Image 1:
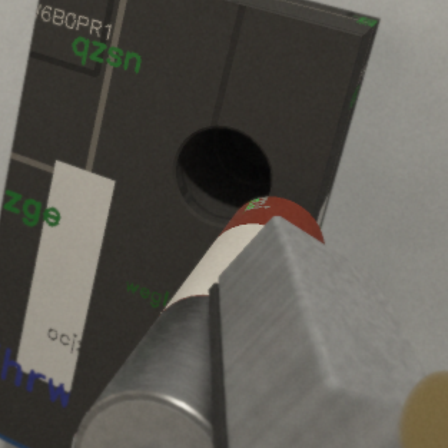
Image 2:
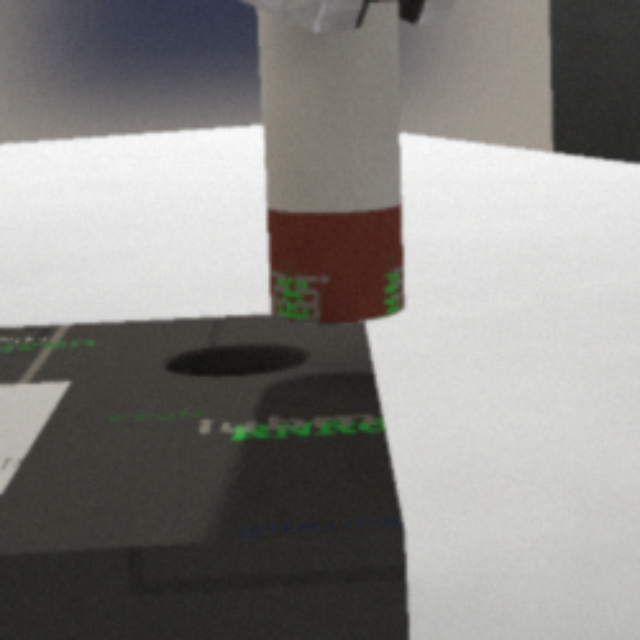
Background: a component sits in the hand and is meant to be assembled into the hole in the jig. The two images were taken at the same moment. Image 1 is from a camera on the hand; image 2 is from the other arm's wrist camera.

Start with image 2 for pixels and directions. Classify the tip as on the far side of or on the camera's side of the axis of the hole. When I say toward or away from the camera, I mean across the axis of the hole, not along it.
camera's side
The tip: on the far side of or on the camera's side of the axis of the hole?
camera's side
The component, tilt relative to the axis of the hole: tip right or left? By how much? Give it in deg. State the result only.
1° left
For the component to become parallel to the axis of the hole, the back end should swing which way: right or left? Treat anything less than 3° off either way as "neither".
neither
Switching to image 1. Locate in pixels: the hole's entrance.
[221, 177]
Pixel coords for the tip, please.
[275, 243]
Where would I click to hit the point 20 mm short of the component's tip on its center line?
[242, 306]
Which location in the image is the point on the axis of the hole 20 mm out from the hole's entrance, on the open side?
[178, 220]
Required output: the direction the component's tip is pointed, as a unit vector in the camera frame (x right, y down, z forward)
[0.32, -0.14, 0.94]
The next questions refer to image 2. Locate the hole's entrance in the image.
[236, 359]
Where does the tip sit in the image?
[338, 312]
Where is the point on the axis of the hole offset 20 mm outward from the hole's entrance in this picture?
[226, 176]
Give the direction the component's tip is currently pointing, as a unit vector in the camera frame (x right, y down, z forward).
[0.02, 0.98, 0.18]
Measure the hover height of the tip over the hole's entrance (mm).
5.6
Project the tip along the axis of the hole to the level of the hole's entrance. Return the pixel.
[340, 364]
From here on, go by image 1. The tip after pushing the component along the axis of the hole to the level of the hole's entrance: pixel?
[283, 230]
